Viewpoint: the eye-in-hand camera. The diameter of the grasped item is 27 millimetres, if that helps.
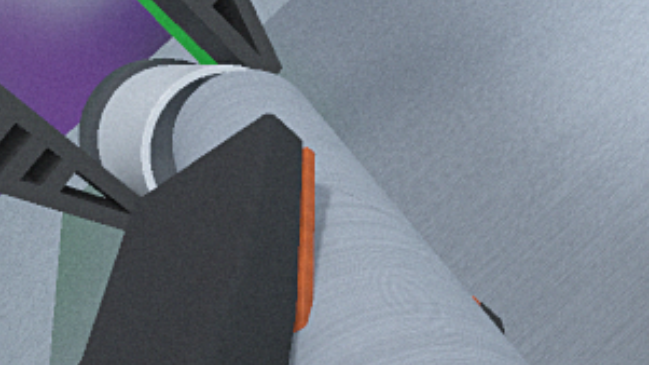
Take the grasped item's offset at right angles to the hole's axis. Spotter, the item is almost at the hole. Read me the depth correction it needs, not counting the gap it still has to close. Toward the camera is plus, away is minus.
+2 mm

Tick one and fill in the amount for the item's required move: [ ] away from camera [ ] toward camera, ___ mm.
Toward camera, 2 mm

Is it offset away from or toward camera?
Away

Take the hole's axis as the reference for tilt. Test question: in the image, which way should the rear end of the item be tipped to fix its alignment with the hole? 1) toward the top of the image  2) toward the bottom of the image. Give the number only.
1

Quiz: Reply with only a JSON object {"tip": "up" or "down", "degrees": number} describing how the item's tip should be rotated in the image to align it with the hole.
{"tip": "down", "degrees": 15}

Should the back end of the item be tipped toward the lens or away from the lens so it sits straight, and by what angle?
Away from the lens, 10°

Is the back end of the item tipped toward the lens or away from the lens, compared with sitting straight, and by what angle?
Toward the lens, 10°

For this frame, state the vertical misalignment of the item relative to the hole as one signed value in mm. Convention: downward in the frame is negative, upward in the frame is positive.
+3 mm
